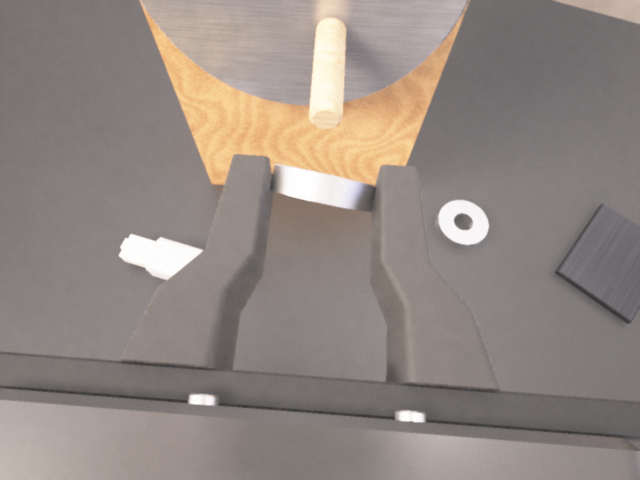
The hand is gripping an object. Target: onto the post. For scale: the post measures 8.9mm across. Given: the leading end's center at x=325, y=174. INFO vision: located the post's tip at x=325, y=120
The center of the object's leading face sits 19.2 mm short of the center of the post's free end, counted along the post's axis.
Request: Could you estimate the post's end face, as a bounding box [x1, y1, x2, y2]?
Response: [312, 110, 339, 129]
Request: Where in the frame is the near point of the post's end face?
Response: x=326, y=110
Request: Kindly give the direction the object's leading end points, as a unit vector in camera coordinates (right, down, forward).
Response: [0.21, -0.97, -0.15]
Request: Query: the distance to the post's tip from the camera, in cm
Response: 11.1 cm
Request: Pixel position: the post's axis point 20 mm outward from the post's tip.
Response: x=321, y=184
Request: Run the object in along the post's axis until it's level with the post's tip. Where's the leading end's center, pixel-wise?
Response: x=329, y=112
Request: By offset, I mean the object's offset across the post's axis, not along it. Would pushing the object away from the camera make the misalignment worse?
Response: No
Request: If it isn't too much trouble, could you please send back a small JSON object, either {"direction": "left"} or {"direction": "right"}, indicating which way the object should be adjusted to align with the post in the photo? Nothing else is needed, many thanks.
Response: {"direction": "left"}
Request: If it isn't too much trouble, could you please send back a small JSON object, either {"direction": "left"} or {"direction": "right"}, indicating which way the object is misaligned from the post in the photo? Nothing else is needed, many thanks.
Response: {"direction": "right"}
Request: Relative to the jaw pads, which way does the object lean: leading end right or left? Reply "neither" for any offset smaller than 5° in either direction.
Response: right
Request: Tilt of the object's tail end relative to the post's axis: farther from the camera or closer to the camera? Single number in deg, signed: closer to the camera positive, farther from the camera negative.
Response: -33
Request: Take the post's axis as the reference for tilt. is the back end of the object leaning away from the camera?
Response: yes
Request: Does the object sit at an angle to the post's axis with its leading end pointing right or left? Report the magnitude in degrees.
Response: right, 9°
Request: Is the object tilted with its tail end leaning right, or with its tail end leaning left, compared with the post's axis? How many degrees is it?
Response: left, 9°
